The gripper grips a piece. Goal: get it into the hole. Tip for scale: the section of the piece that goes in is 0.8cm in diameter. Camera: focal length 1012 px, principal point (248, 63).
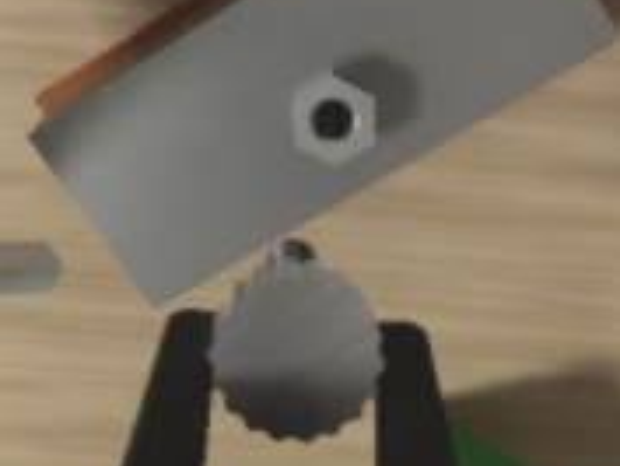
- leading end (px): (292, 263)
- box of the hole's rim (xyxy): [313, 101, 354, 141]
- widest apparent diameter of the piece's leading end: 53 px
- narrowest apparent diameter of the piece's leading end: 51 px
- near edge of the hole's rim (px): (334, 101)
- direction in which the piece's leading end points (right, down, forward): [0.03, -0.10, 0.99]
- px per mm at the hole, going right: 5.1
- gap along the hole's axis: 5.5 cm
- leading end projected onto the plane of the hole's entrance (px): (299, 139)
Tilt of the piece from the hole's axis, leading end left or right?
left
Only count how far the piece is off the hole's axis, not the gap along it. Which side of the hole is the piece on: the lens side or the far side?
the far side
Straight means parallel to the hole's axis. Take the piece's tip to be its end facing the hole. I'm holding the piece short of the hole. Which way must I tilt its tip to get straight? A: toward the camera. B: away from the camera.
A
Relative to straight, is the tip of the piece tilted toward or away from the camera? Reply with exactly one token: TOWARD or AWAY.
AWAY
